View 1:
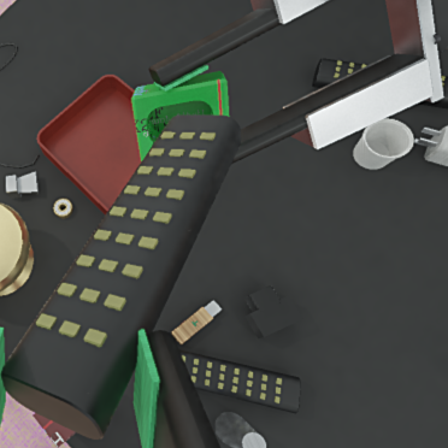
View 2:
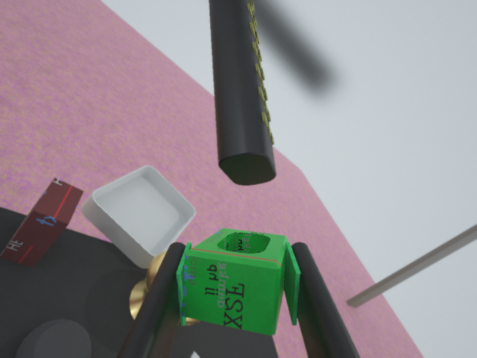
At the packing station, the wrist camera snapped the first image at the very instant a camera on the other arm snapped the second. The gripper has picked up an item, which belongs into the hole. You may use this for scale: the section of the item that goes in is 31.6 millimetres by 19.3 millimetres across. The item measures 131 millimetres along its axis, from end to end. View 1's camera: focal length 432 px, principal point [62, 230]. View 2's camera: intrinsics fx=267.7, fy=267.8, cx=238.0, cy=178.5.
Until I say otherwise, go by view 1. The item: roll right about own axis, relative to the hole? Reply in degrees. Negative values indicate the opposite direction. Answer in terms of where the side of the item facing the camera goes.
2

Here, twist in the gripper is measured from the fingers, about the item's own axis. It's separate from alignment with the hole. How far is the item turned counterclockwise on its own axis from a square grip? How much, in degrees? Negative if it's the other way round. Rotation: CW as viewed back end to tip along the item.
19

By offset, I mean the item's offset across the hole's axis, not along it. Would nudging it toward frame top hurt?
Yes

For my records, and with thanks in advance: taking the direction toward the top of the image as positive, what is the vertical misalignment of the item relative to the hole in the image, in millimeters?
+4.0 mm

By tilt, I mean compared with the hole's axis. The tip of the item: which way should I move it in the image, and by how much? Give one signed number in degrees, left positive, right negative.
17°

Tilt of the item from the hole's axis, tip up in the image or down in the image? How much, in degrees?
up, 18 deg

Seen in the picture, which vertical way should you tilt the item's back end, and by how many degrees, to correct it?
Up, 18°
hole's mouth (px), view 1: [179, 123]
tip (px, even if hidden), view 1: [202, 134]
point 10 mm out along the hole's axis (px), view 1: [179, 129]
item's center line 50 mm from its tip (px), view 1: [160, 208]
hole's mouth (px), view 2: [245, 241]
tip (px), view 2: [249, 172]
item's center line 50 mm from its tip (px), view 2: [239, 73]
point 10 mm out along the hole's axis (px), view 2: [246, 218]
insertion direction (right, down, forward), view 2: [-0.06, 1.00, 0.04]
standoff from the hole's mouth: 30.4 mm
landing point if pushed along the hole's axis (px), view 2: [244, 248]
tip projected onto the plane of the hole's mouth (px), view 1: [199, 116]

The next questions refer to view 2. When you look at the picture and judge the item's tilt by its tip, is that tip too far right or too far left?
The tip is too far right.

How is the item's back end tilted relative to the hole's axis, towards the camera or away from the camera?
away

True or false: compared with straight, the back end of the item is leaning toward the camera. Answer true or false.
false
